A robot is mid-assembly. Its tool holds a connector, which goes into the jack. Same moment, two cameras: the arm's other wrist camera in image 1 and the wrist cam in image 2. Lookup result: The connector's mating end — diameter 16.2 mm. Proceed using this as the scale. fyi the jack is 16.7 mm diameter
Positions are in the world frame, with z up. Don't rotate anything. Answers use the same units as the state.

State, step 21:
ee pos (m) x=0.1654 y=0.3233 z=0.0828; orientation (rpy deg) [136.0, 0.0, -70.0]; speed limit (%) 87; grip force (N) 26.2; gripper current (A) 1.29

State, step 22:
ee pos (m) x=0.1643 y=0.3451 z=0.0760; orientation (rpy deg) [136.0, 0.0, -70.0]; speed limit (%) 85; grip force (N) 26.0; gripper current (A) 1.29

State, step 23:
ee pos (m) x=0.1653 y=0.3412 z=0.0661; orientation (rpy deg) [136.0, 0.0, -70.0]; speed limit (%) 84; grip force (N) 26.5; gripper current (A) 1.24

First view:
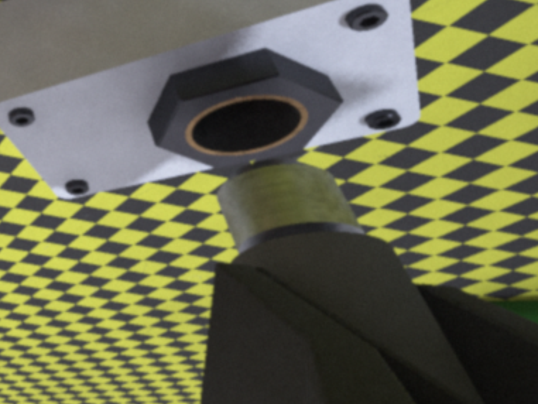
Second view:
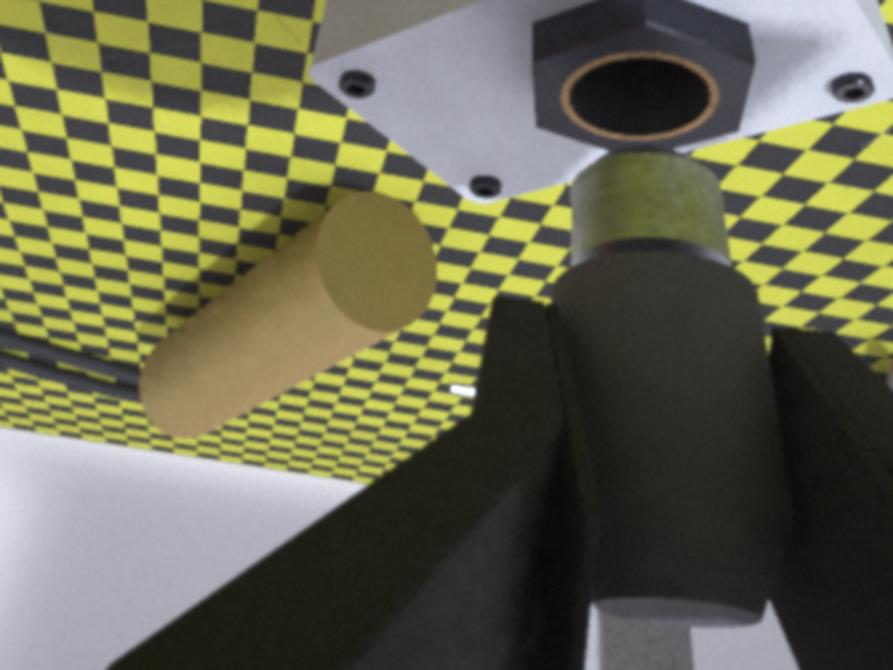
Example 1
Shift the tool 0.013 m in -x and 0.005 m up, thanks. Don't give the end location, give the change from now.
x=-0.0130 y=0.0000 z=0.0050
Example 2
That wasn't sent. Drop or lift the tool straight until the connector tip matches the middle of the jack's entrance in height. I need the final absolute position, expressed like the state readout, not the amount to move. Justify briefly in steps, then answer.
Now at x=0.1653 y=0.3412 z=0.0661
Move by x=0.0000 y=0.0000 z=-0.0097
x: 0.1653 + 0.0000 = 0.1653
y: 0.3412 + 0.0000 = 0.3412
z: 0.0661 - 0.0097 = 0.0564
=> x=0.1653 y=0.3412 z=0.0564
